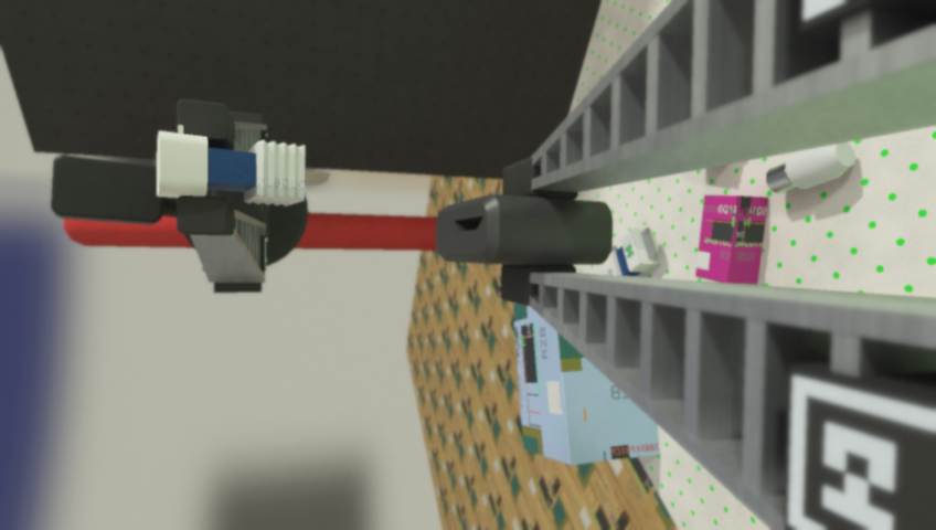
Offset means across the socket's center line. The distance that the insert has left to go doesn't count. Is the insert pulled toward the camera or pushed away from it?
pushed

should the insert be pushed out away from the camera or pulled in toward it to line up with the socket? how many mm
pulled in toward the camera, 57.4 mm

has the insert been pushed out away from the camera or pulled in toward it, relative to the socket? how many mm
pushed out away from the camera, 57.4 mm

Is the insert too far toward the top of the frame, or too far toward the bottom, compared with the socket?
Too far toward the top

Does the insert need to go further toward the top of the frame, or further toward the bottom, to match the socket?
Further toward the bottom

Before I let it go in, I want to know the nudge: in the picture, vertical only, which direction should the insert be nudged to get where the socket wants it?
Down

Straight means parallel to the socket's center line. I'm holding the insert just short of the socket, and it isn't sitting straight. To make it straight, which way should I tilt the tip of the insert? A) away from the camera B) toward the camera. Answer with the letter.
B

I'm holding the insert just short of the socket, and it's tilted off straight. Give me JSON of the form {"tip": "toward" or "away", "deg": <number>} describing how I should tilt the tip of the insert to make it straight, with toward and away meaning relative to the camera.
{"tip": "toward", "deg": 11}
